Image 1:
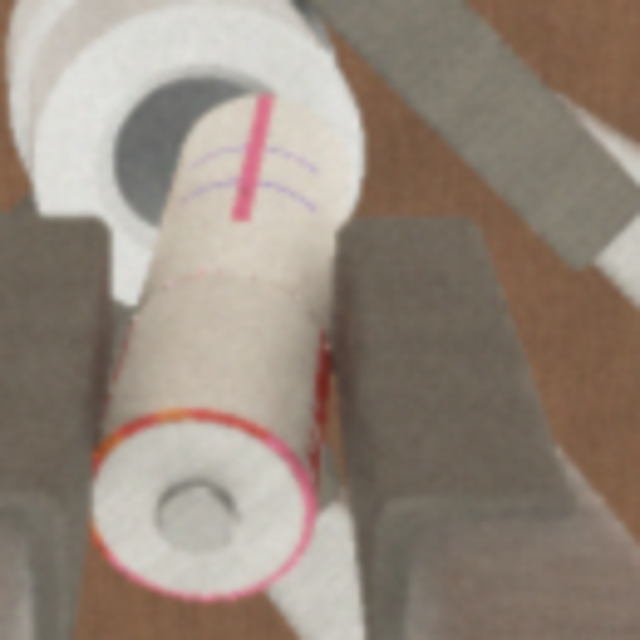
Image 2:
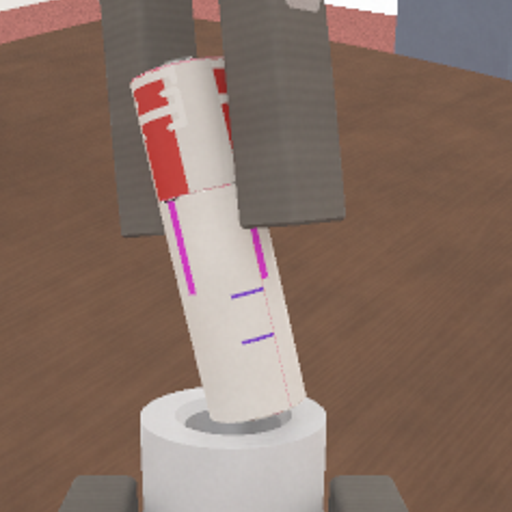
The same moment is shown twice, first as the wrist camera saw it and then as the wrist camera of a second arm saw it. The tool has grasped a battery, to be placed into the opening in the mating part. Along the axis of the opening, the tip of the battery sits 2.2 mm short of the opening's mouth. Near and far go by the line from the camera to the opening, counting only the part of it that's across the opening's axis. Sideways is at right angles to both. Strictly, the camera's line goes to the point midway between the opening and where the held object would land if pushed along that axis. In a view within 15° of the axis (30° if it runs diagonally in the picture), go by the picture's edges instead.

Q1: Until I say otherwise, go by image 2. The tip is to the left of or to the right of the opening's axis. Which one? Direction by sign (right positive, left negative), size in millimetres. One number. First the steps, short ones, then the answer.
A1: Tip at (258, 408), opening at (233, 413)
Gap along the axis ≈ 2.2 mm
Pushed straight in, it lands at (258, 422)
Its miss has a component of 25.0 px right
Scale that way ≈ 6.72 px/mm
Offset = 25.0 / 6.72 = 3.7 mm
Final answer: 3.7
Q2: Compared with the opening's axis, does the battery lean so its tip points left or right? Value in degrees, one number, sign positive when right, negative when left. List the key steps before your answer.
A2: Tip at (258, 408)
50 mm back along its center line: (178, 70)
If it were straight, that would be at (260, 56)
The difference has a component of 82.6 px left
At about 7.25 px/mm, that's 82.6 / 7.25 = 11.4 mm
Its tail end leans asin(11.4 / 50) = 13° that way, so its tip points right
Final answer: 13
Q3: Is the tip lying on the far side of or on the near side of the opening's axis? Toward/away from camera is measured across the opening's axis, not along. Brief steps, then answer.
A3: Image 2: tip at (258, 408), opening at (233, 413)
Image 1: tip at (265, 172), opening at (199, 164)
Let g be the gap along the axis, d the offset away from image 2's camera, and s the offset to the right in image 2
s ≈ 3.7 mm
In image 2 it looks 0.8 mm out along the axis: 0.94 g + 0.34 d - 0.01 s = 0.8
In image 1 it looks 2.5 mm out along the axis: 0.35 g - 0.85 d - 0.39 s = 2.5
Solving: g = 2.2 mm, d = -3.7 mm
Final answer: Near side
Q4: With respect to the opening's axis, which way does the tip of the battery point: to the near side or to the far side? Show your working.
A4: If it were straight, the battery would be seen about 71° from end-on
It's seen about 76° from end-on
Its tail end leans 76 - 71 = 5° to the far side, so its tip points to the near side
Final answer: Near side
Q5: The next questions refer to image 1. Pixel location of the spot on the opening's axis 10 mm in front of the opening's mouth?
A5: (214, 204)
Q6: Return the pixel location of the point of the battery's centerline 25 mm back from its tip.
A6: (237, 314)
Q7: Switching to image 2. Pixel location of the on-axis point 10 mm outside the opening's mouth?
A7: (233, 350)
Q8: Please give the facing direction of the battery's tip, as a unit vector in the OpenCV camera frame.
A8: [0.23, 0.96, 0.18]
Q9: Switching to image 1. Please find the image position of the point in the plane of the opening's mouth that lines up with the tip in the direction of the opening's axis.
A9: (261, 163)
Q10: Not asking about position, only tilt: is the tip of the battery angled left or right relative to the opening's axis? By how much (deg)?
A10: 14° right
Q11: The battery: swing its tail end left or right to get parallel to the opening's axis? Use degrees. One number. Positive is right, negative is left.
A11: 14
